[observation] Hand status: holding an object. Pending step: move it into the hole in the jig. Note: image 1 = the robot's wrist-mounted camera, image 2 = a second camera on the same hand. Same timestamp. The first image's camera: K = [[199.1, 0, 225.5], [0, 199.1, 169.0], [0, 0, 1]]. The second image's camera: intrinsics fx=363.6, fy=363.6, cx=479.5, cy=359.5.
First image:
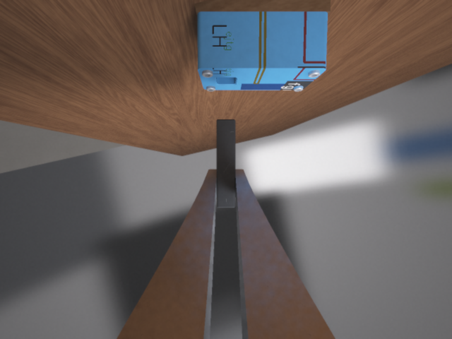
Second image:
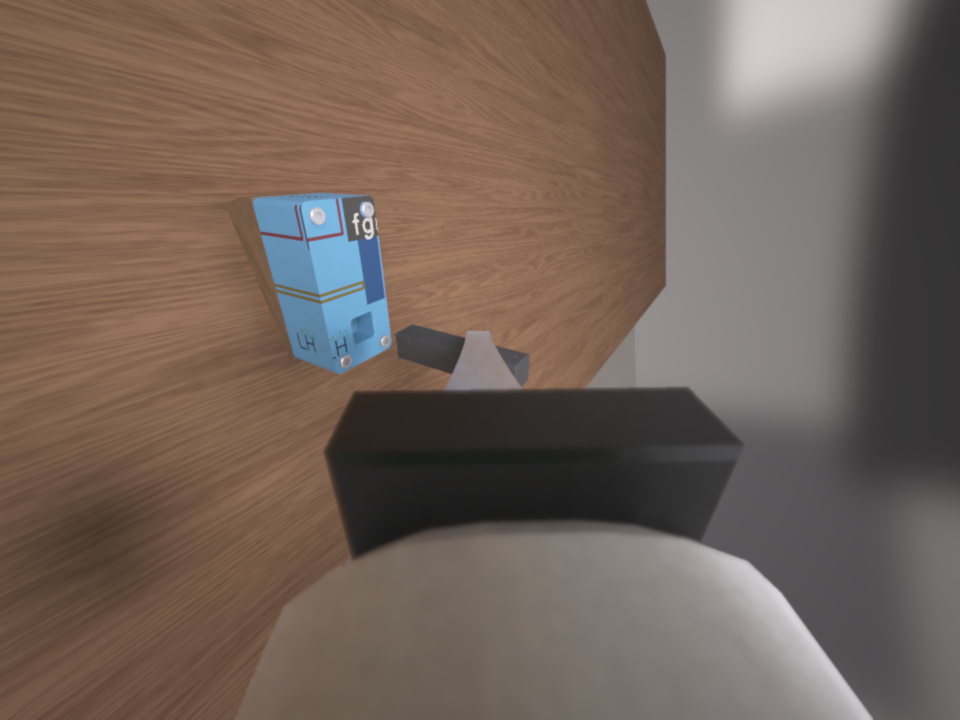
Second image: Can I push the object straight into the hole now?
Yes. It's lined up and straight, so push it straight in.
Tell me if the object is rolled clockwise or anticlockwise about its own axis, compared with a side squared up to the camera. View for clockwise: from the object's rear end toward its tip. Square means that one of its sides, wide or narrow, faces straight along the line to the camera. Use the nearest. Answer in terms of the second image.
anticlockwise
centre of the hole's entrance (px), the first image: (226, 81)
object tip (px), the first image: (225, 120)
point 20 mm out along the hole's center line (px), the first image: (226, 111)
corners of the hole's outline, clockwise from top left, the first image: (215, 77), (236, 77), (235, 84), (216, 84)
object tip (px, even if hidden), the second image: (405, 340)
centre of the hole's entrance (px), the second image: (364, 328)
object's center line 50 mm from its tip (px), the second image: (503, 368)
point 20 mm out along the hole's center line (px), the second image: (395, 337)
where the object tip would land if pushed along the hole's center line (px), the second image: (364, 328)
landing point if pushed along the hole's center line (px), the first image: (225, 81)
